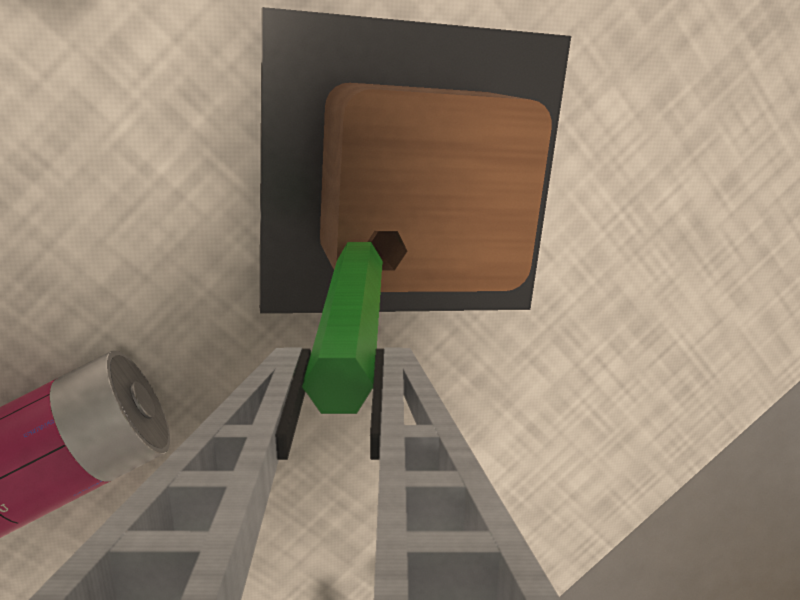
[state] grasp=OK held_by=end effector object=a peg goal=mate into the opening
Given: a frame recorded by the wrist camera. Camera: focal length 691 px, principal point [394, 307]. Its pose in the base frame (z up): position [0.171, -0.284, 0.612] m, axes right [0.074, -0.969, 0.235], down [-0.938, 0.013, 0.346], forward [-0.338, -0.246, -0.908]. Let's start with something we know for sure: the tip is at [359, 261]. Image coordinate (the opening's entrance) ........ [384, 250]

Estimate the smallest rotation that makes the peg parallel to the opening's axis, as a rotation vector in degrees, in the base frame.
[14, 1, 0]
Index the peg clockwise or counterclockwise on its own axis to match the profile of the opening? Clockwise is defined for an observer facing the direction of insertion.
clockwise
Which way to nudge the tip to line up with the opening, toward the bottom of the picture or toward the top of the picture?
up
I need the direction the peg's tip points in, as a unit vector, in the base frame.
[0.01, -0.24, -0.97]
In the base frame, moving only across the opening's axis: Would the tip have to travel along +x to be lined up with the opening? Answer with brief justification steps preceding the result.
Move right ≈ 7.1 mm, along [0.08, -1.00, 0.00]
Move toward the bottom of the picture ≈ -1.5 mm, along [-1.00, -0.08, 0.00]
x: 7.1 × 0.08 + -1.5 × -1.0 = 2.1 mm
Answer: yes
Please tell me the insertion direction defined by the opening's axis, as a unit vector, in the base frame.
[0.00, 0.00, -1.00]
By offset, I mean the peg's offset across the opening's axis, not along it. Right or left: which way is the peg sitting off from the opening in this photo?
left
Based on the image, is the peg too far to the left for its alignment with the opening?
Yes
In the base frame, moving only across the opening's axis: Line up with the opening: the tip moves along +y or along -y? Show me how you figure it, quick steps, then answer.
Move right ≈ 7.1 mm, along [0.08, -1.00, 0.00]
Move toward the bottom of the picture ≈ -1.5 mm, along [-1.00, -0.08, 0.00]
y: 7.1 × -1.0 + -1.5 × -0.08 = -7.0 mm
Answer: -y
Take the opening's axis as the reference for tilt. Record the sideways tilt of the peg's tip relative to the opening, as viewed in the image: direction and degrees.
Right, 14°
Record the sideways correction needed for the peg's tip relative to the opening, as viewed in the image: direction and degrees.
Left, 14°
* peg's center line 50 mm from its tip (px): [346, 338]
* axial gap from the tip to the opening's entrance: 2.4 mm
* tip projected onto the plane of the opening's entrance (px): [357, 258]
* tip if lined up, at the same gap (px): [386, 253]
